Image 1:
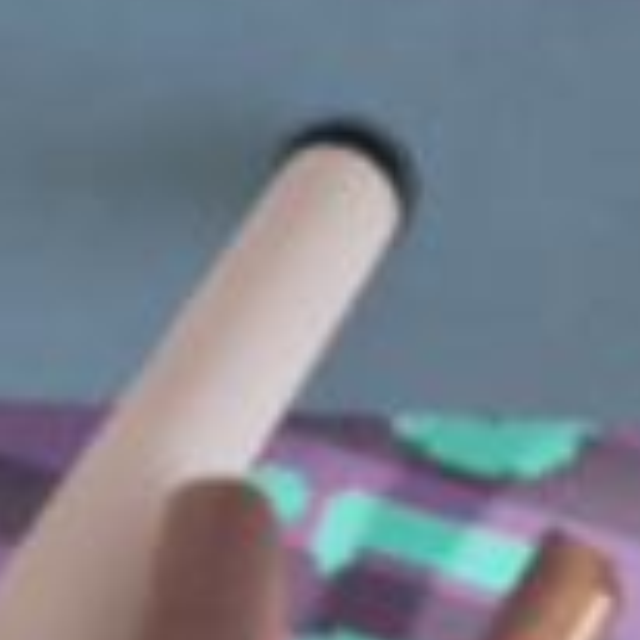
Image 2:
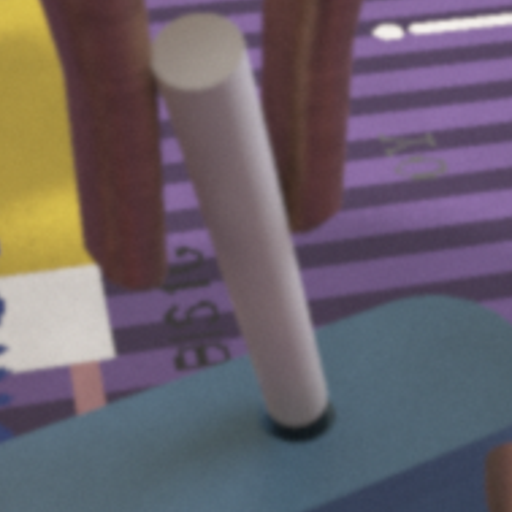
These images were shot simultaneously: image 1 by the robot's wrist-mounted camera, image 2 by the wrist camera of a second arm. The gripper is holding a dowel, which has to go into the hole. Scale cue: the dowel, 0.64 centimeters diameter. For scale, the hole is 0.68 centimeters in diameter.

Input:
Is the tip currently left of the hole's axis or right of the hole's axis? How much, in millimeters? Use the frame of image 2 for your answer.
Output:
0.0 mm
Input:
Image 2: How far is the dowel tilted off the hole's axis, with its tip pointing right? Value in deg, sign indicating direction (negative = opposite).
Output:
7
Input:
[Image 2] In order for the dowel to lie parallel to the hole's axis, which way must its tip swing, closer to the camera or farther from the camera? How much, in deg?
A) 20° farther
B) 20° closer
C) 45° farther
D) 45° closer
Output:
B
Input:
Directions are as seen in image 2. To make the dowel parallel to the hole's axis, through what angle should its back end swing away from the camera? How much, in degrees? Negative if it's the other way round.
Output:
20
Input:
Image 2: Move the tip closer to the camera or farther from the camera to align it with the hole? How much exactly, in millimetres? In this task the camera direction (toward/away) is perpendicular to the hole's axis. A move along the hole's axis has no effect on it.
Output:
0.0 mm
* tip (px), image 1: [336, 203]
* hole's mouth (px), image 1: [338, 189]
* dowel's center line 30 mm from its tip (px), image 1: [116, 539]
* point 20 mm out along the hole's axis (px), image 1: [318, 307]
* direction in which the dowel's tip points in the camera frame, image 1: [0.28, -0.55, 0.79]
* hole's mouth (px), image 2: [296, 415]
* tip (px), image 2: [296, 398]
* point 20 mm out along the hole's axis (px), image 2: [295, 265]
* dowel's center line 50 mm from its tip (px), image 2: [209, 93]
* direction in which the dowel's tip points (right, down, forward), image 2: [0.09, 0.40, 0.91]
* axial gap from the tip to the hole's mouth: 2.5 mm
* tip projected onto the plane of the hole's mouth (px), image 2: [296, 415]
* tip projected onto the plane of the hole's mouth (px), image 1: [338, 189]
